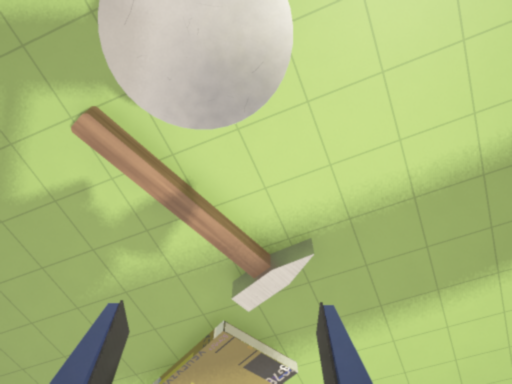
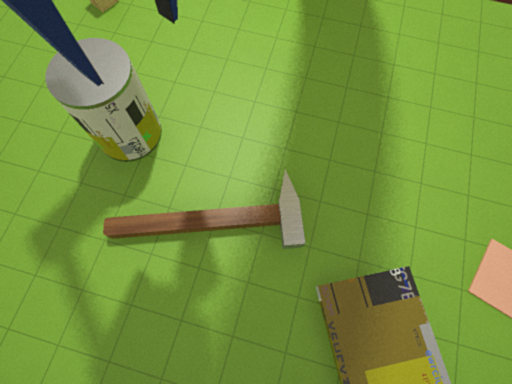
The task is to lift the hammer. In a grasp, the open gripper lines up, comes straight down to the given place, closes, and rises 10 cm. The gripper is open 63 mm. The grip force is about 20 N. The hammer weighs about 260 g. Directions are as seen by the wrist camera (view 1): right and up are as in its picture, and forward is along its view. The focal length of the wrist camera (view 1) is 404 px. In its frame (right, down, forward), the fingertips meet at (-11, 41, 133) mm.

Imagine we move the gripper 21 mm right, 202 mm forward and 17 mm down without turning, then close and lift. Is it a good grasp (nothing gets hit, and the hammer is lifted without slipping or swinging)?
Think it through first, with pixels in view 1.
Open fingertips: (229, 261) and (305, 262)
Their height above the table: 12 mm
Way in: a finger hits the hammer at (307, 261).
Answer: No
